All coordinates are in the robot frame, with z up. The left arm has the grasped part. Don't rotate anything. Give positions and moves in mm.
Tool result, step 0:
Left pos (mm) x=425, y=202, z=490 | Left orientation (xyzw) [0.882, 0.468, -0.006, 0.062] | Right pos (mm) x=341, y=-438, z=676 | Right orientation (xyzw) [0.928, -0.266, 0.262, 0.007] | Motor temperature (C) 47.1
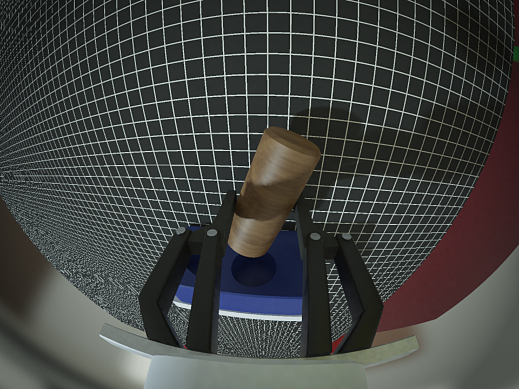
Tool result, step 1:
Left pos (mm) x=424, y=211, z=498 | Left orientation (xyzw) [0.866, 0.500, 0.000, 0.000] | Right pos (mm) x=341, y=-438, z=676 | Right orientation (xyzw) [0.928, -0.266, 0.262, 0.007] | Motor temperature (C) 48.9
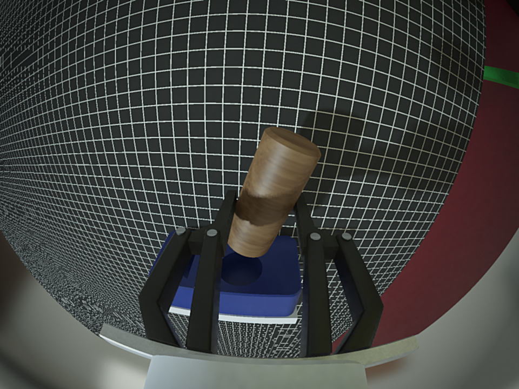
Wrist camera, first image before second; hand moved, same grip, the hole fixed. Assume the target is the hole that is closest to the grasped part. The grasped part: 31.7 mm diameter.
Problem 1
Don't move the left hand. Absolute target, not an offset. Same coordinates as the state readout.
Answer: x=424, y=211, z=498

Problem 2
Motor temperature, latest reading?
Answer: 48.9 C
